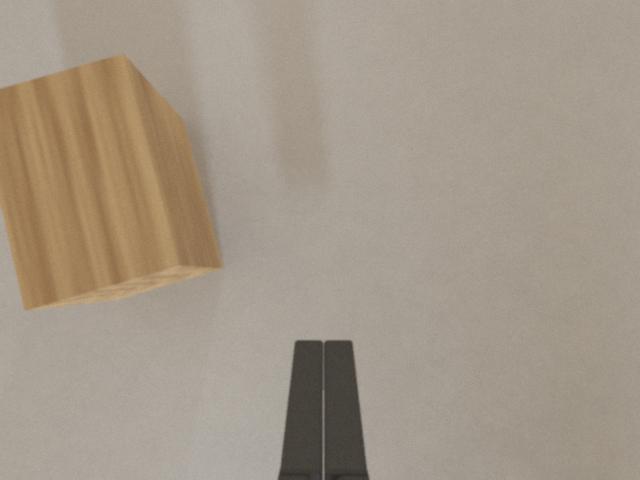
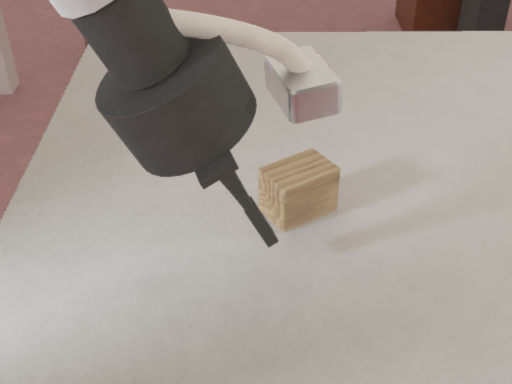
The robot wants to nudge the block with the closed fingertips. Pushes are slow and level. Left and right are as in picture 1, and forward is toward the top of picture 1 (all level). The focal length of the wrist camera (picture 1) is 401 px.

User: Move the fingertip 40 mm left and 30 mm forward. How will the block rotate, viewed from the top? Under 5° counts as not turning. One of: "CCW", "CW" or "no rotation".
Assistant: no rotation

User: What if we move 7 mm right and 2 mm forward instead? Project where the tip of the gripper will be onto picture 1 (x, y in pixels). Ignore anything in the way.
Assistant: [349, 343]

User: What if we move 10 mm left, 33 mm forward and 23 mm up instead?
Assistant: [279, 218]

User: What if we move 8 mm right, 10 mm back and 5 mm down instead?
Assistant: [351, 385]

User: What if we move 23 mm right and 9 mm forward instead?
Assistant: [408, 317]
